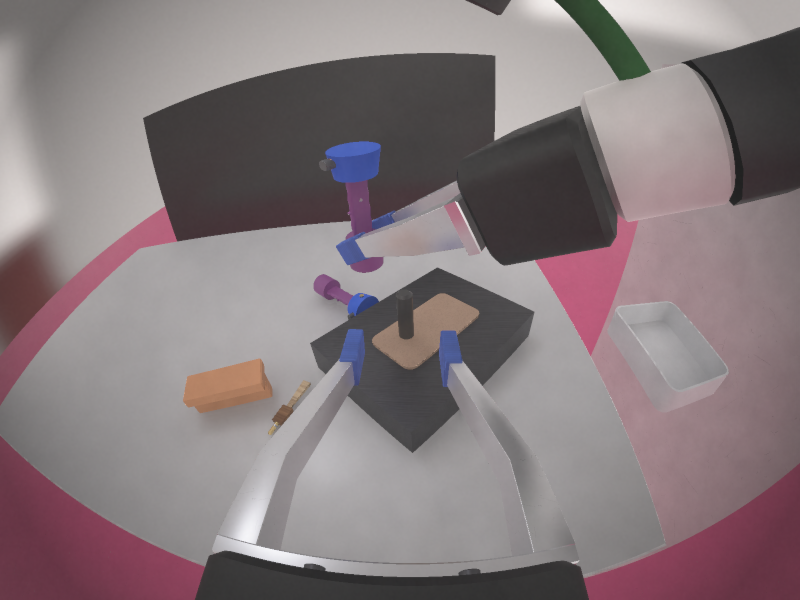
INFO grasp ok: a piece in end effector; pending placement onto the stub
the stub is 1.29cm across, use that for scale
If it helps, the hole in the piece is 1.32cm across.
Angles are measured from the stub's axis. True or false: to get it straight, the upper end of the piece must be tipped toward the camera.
False
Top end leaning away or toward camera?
toward
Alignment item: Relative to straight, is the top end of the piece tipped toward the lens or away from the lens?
The top end is tipped 6.3° toward the lens.
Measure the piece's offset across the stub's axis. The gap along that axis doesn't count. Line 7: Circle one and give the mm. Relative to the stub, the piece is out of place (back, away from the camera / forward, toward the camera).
Back, away from the camera, 3.2 mm
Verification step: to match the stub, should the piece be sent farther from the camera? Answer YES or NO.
NO
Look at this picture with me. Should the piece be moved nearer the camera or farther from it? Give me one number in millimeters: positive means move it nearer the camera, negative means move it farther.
+3.2 mm
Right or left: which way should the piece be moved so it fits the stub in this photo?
right
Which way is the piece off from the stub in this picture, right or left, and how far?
Left, 25.3 mm
